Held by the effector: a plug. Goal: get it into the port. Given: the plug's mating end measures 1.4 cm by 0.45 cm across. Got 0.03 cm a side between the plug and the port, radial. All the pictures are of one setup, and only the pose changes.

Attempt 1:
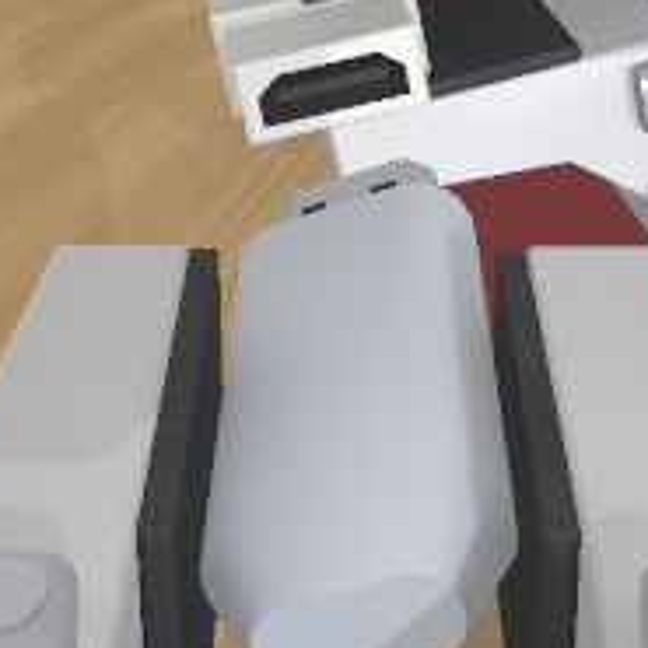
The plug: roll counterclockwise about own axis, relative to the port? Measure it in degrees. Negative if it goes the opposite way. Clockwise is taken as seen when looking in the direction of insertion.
8
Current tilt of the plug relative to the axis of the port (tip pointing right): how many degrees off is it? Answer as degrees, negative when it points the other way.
7
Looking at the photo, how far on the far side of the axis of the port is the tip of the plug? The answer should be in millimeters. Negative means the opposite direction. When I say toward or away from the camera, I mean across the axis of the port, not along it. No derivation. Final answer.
2

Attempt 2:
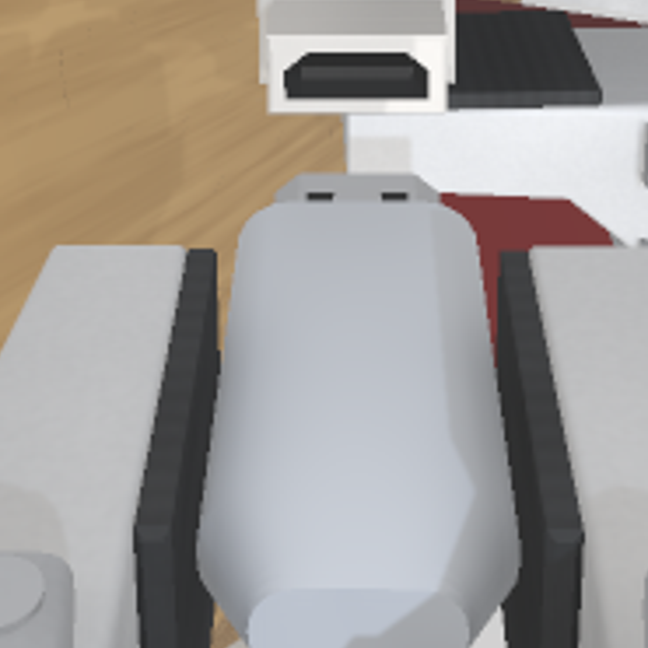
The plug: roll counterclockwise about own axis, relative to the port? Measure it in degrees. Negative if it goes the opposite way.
0
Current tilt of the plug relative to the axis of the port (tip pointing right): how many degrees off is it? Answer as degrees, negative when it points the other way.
0
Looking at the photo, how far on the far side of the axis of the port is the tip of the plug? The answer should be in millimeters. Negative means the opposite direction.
0
